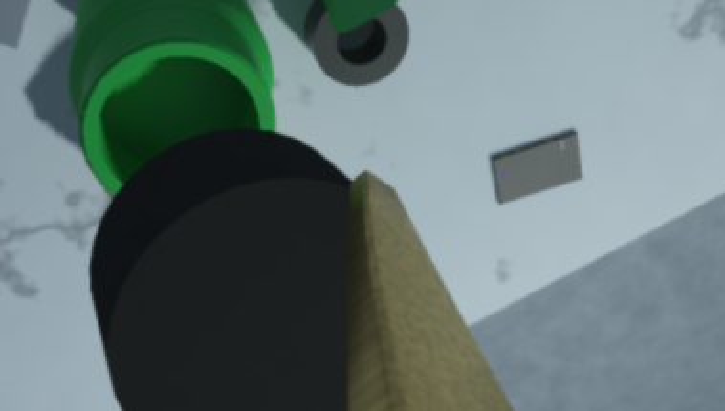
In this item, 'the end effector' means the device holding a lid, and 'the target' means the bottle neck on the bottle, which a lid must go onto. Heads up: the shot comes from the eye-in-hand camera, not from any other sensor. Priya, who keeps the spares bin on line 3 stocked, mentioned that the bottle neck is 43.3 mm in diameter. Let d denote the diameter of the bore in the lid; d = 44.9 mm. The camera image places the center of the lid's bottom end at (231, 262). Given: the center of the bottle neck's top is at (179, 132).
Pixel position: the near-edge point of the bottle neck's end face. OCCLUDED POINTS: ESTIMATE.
(163, 43)
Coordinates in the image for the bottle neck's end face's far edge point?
(195, 212)
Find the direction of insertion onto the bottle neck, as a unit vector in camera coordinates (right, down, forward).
[-0.15, -0.44, 0.89]
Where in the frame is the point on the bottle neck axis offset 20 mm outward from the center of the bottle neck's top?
(186, 175)
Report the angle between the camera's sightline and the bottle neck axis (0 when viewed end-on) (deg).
25°
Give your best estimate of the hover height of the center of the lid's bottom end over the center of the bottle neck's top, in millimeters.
49.5 mm
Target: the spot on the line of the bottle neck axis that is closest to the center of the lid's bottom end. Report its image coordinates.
(198, 256)
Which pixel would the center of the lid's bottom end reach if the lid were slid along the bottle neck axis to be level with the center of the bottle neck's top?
(205, 138)
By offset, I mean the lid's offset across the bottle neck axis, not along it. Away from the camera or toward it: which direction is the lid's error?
Away from the camera.
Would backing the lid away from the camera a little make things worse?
Yes
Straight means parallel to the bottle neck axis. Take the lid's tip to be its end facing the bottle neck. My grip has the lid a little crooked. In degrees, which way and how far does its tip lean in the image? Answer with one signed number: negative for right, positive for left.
9°
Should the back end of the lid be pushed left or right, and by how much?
Left, 9°
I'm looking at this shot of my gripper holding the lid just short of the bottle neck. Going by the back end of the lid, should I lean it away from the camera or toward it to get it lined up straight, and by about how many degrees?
Away from the camera, 7°
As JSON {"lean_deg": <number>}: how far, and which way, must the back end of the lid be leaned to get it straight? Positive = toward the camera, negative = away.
{"lean_deg": -7}
